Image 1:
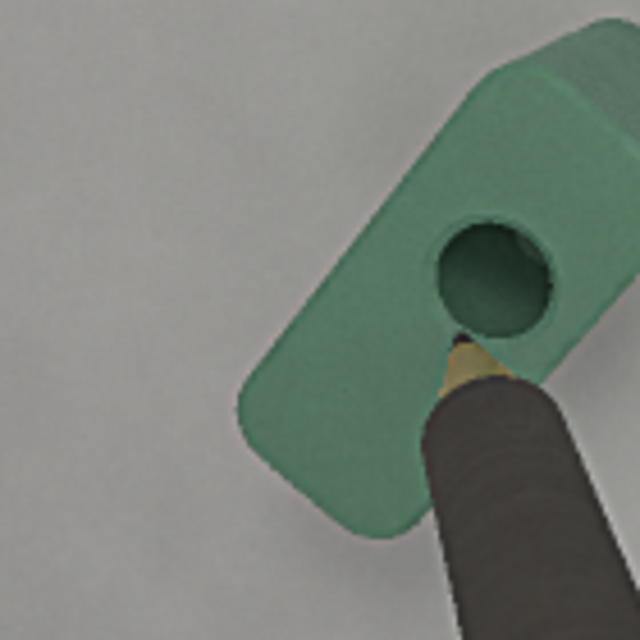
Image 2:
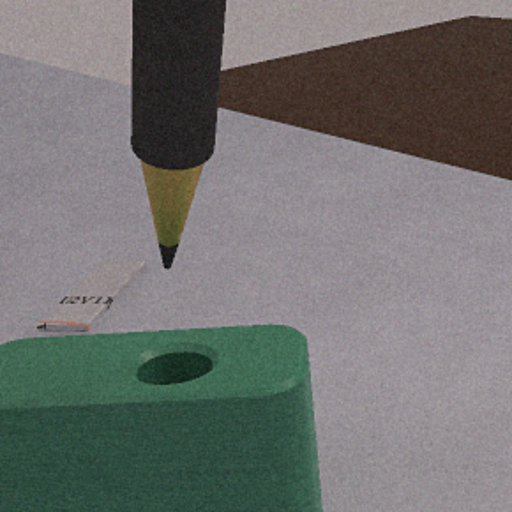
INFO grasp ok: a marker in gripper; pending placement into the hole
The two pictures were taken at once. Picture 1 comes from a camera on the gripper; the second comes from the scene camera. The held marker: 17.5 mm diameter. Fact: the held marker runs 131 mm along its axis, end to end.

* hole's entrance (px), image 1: (490, 284)
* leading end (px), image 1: (460, 336)
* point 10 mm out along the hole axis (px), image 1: (471, 302)
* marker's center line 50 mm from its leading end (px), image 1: (512, 498)
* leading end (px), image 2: (167, 266)
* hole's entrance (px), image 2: (173, 362)
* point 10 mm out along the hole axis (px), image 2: (168, 325)
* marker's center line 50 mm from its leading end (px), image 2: (175, 85)
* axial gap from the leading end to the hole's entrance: 26.4 mm
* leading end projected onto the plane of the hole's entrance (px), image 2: (181, 367)
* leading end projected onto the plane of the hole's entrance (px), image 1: (512, 285)

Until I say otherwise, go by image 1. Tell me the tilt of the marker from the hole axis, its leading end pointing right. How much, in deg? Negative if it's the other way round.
-24

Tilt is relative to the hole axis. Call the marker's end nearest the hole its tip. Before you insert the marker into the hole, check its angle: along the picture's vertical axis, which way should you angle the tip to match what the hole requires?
Down

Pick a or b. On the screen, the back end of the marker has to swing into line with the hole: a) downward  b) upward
b

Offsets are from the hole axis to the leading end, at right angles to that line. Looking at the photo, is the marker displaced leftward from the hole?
No

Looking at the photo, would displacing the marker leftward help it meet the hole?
Yes

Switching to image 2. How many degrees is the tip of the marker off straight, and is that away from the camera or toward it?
23°, away from the camera

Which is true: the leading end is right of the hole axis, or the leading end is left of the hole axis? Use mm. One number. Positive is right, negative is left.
+1.7

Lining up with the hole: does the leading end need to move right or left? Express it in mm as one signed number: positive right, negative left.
-1.7
